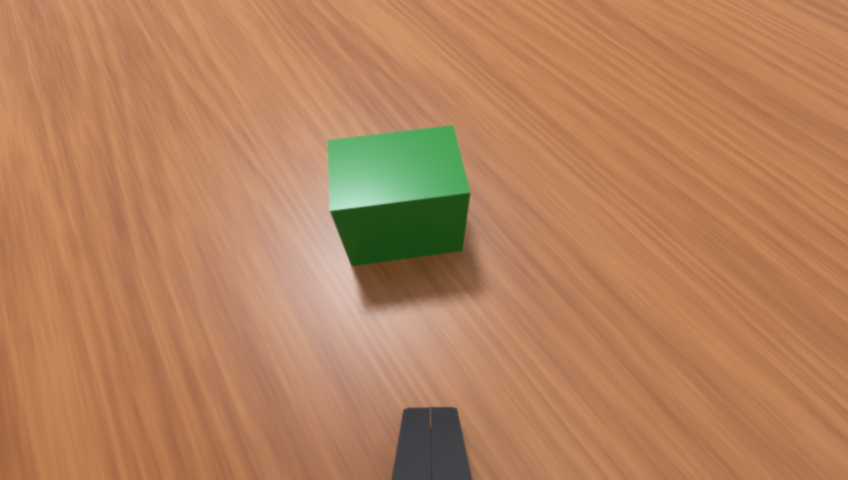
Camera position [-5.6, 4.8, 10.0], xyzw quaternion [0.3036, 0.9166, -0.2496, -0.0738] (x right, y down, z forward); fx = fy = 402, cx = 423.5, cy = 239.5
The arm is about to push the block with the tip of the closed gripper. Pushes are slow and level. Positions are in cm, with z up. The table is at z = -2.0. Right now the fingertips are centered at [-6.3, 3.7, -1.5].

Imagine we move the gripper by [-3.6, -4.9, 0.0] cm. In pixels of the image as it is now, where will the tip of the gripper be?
[427, 221]

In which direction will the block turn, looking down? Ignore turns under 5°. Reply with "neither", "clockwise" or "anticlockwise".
anticlockwise
